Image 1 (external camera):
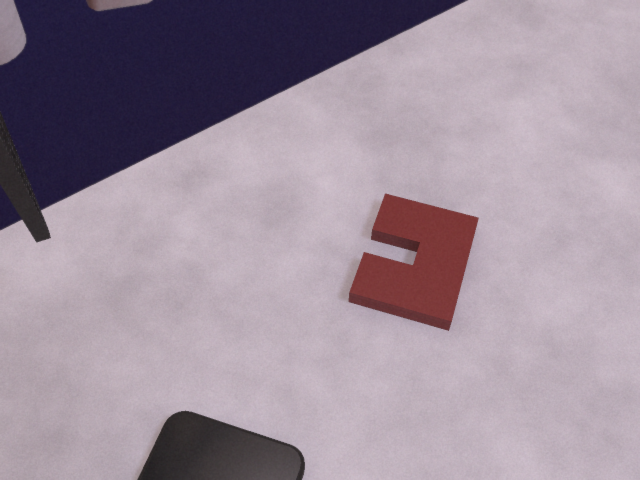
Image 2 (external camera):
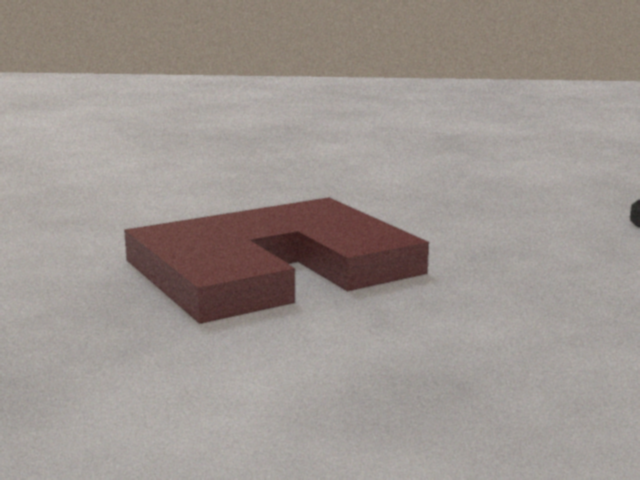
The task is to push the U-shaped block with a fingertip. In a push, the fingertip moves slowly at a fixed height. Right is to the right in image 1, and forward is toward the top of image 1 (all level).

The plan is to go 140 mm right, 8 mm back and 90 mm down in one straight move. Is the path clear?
No.
